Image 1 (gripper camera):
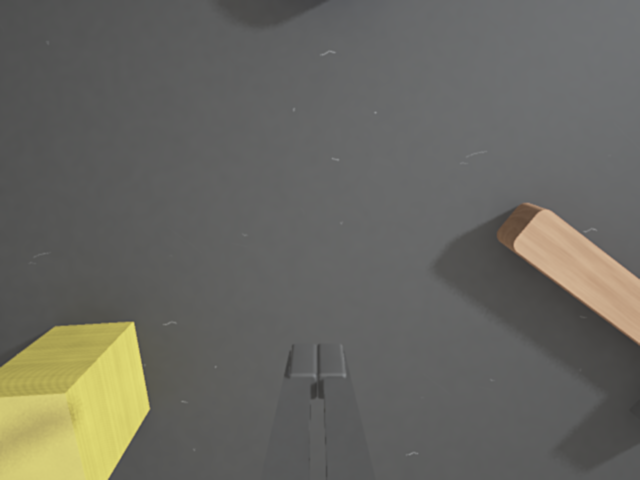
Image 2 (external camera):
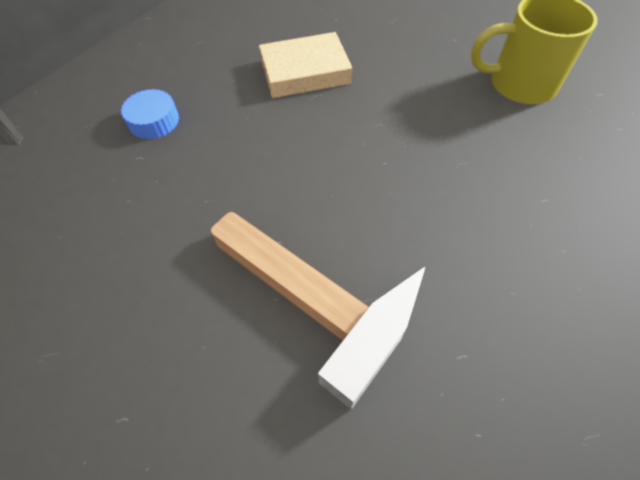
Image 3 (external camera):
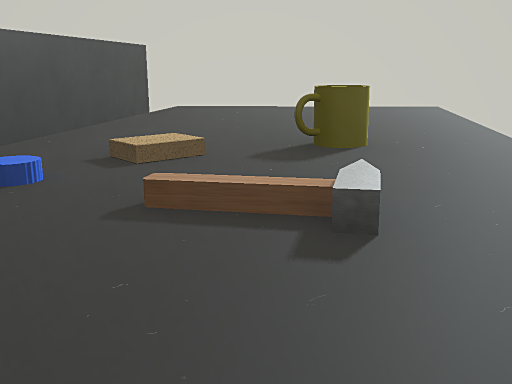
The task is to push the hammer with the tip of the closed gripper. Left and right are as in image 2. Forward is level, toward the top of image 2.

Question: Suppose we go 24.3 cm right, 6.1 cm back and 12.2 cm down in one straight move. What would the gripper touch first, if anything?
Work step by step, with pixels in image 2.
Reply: Path of the gripper's tip: (10, 141) to (374, 301)
Height above the table: 12.8 cm to 0.6 cm
After 24.3 cm, a finger hits the hammer at (337, 288).
Answer: The hammer
